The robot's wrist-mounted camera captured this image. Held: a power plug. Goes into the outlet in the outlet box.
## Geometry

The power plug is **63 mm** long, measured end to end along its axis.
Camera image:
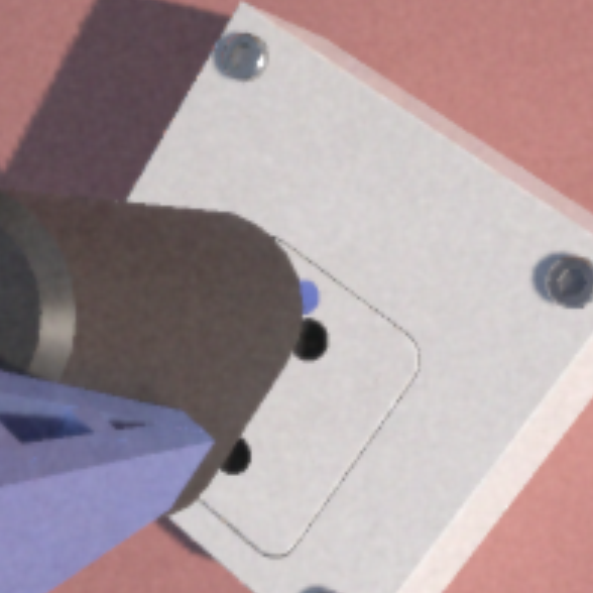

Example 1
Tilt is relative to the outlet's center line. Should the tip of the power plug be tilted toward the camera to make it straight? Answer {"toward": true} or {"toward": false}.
{"toward": false}
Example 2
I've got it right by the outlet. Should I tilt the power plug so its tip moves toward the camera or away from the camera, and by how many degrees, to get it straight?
Tip away from the camera, 3°
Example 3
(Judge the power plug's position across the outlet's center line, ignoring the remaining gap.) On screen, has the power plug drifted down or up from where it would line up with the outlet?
Up
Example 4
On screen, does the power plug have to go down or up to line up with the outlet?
Down
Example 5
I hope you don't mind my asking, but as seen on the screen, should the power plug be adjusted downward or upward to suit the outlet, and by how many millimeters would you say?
Downward, 4.9 mm
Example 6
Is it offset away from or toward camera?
Toward
